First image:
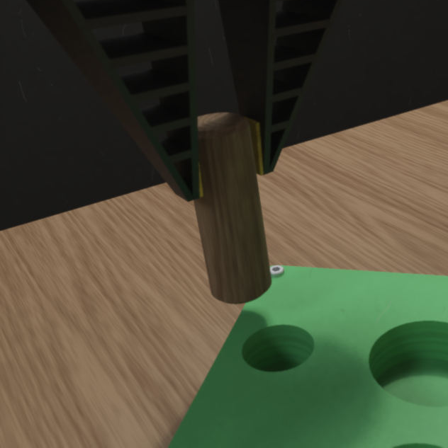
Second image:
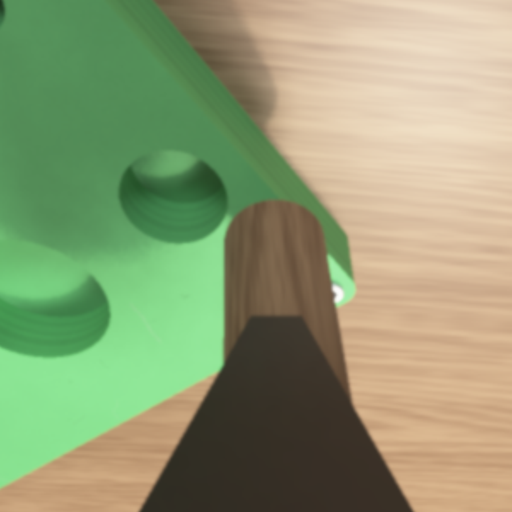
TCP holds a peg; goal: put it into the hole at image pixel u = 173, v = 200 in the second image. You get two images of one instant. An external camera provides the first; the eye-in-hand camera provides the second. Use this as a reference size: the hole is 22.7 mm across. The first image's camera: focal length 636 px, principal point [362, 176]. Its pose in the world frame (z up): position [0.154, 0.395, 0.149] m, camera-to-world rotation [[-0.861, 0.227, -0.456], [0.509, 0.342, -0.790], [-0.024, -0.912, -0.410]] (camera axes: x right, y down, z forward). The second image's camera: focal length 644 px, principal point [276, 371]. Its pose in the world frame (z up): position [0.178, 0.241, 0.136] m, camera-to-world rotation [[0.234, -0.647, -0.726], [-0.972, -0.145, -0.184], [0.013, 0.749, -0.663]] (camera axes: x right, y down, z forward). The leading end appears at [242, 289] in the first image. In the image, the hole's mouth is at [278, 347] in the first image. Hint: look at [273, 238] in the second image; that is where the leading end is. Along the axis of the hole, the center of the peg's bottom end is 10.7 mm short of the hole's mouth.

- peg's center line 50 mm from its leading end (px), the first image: [218, 148]
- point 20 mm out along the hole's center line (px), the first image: [273, 293]
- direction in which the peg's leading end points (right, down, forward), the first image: [0.06, 0.92, 0.40]
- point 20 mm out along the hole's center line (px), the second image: [163, 260]
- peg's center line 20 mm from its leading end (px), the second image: [279, 304]
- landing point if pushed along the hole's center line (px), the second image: [273, 207]
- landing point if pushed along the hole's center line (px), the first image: [245, 316]

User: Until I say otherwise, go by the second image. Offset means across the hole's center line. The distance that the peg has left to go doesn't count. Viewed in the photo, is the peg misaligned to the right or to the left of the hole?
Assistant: Right

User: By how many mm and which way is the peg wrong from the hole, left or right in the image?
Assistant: 20.9 mm right

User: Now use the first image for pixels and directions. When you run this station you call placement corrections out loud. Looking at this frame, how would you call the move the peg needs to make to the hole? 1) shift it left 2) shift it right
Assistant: 2

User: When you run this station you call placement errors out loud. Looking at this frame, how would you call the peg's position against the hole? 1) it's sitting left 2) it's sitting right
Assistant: 1
